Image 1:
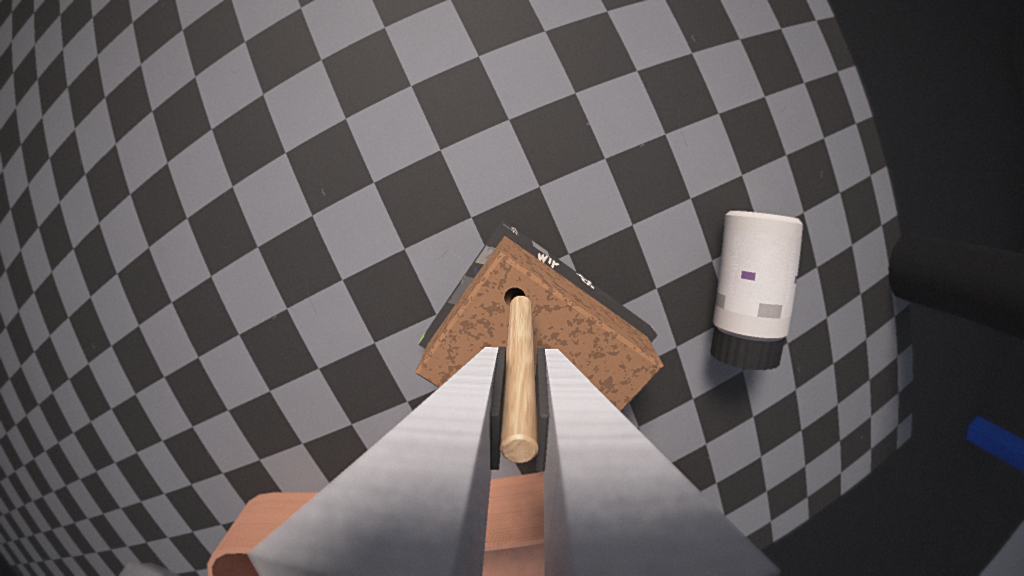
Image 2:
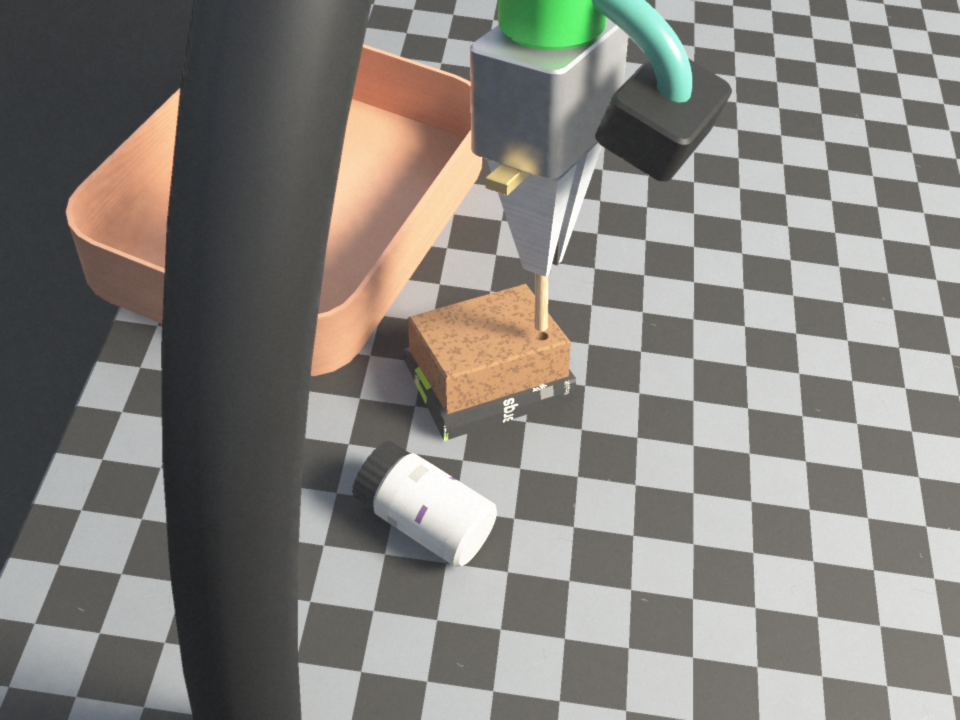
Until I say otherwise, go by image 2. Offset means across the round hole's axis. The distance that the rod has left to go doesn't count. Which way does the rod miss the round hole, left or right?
left
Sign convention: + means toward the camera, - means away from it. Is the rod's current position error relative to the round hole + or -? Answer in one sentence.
The error is +.
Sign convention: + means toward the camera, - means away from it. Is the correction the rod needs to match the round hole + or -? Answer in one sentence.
The correction is -.
